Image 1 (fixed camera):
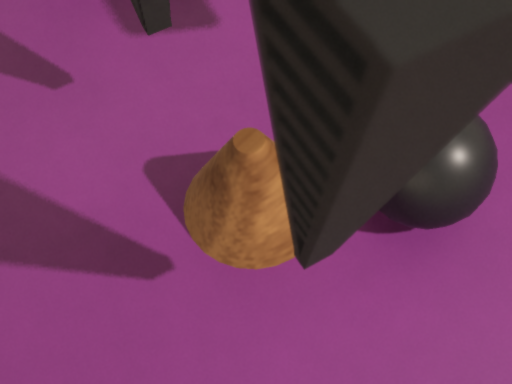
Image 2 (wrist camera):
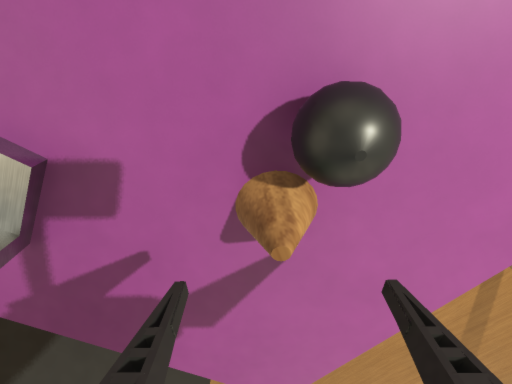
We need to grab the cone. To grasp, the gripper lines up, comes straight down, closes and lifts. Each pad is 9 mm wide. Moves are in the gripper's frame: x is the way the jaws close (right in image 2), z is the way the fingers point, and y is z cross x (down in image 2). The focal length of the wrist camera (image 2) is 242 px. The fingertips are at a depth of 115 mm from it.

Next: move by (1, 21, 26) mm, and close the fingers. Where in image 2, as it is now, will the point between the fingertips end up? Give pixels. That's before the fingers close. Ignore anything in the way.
(281, 273)

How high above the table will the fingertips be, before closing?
29 mm

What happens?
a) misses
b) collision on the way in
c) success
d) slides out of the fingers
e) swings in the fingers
a

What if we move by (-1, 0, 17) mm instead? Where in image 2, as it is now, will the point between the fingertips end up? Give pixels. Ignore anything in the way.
(279, 260)

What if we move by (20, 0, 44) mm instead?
(309, 227)

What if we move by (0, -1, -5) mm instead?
(285, 295)

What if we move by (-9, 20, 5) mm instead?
(264, 303)

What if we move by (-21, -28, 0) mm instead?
(237, 243)

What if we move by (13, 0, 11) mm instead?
(308, 267)

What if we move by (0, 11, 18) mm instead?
(280, 271)

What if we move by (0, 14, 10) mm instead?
(281, 287)
